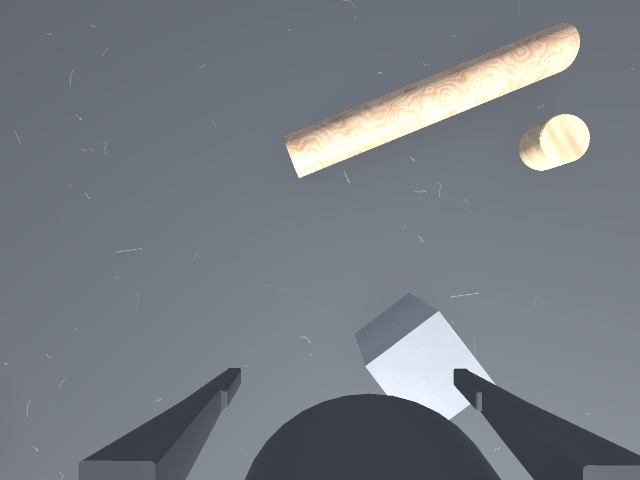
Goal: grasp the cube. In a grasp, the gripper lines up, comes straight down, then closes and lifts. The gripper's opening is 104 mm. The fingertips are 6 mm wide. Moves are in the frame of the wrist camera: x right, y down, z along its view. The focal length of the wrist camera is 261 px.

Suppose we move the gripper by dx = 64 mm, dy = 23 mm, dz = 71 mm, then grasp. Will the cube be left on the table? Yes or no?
No
